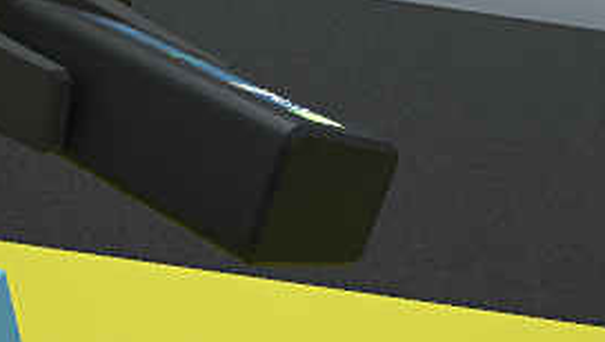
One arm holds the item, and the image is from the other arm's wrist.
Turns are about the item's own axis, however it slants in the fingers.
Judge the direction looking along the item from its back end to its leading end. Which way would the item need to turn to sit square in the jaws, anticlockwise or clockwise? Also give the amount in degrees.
Clockwise, 11°

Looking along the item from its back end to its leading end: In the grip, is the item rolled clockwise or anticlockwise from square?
Anticlockwise

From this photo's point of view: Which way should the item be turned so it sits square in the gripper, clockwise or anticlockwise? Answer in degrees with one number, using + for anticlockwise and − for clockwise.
11

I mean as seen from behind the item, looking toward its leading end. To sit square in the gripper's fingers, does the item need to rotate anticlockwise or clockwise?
Clockwise
